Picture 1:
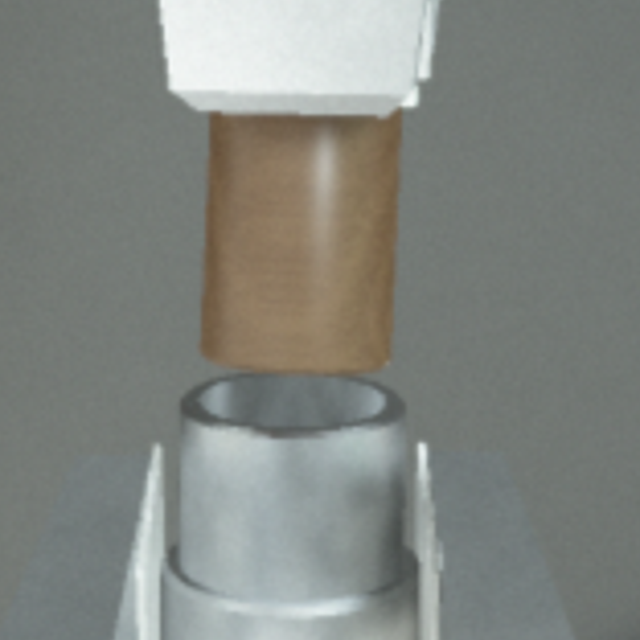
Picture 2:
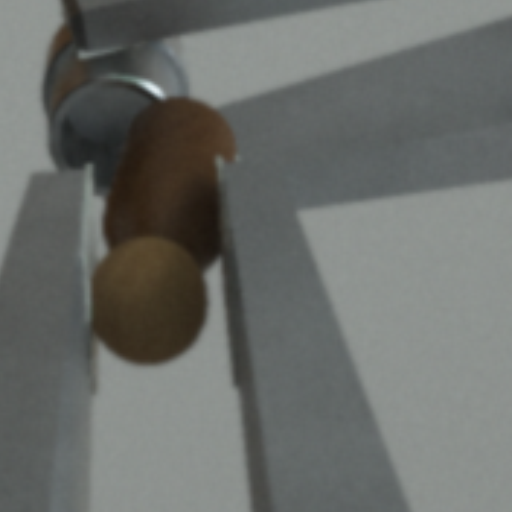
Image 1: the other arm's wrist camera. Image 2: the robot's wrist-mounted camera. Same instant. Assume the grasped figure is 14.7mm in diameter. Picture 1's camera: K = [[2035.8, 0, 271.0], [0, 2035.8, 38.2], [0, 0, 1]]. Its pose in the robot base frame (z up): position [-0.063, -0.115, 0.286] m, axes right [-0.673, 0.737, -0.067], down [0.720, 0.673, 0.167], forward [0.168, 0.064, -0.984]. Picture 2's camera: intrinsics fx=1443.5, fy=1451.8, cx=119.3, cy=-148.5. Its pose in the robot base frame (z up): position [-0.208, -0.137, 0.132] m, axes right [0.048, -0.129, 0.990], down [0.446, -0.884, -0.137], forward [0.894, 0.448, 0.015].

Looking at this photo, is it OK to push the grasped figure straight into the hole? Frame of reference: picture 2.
Not yet. Swing the grasped figure's rear end 7° right, pivoting on its leading end. Shift the grasped figure 8.9 mm left and 1.6 mm to the far side. Then slide it straight in.
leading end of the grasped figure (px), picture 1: (295, 362)
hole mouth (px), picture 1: (292, 399)
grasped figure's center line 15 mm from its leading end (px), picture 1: (304, 165)
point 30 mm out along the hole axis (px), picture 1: (296, 30)
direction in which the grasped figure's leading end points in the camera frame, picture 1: [-0.04, 1.00, -0.02]
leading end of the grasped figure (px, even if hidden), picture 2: (181, 146)
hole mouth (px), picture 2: (114, 139)
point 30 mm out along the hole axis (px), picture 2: (111, 259)
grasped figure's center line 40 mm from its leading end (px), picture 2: (143, 319)
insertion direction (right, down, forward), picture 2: [0.01, -0.27, 0.96]
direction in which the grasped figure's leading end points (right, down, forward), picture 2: [0.14, -0.26, 0.96]
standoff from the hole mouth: 5.5 mm
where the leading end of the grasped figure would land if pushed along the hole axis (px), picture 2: (179, 127)
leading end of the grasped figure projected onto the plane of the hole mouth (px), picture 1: (294, 433)
